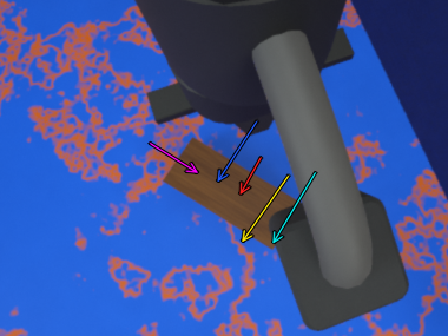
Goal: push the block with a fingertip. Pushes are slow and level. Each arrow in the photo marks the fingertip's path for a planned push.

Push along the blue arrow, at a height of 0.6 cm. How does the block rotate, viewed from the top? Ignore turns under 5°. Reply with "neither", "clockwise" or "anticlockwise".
anticlockwise
